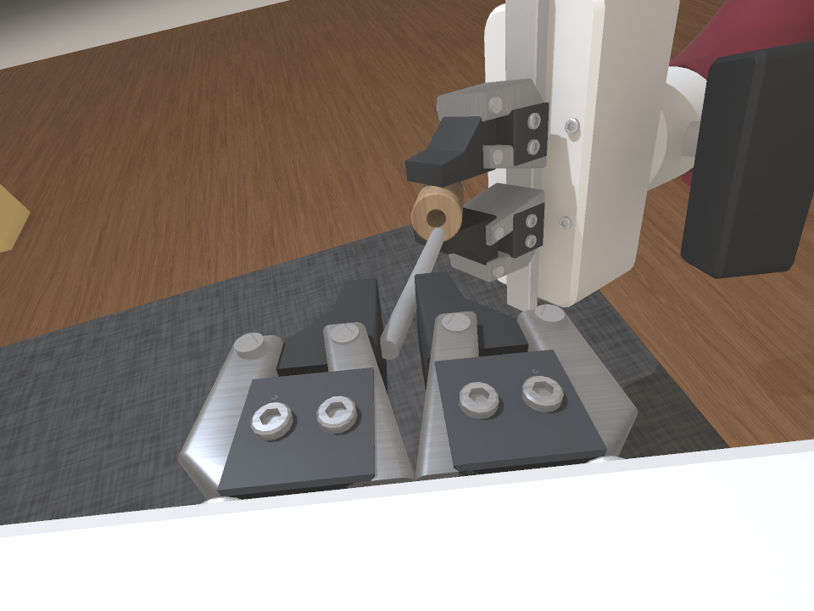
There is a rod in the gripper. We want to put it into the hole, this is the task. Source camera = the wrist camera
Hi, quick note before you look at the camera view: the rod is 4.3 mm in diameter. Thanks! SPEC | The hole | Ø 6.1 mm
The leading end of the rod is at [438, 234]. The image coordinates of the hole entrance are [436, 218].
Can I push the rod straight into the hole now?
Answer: Not yet. Swing the rod's back end 5° to the right, pivoting on its tip. Move the rod 1.7 mm to the left and 2.9 mm toward the viewer. Then push it straight in.
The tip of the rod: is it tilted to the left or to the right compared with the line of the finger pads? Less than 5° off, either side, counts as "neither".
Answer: right
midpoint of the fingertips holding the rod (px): [399, 313]
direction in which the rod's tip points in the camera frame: [0.22, -0.51, 0.83]
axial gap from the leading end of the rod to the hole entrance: 4.8 mm
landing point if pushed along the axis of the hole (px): [439, 228]
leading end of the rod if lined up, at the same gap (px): [434, 224]
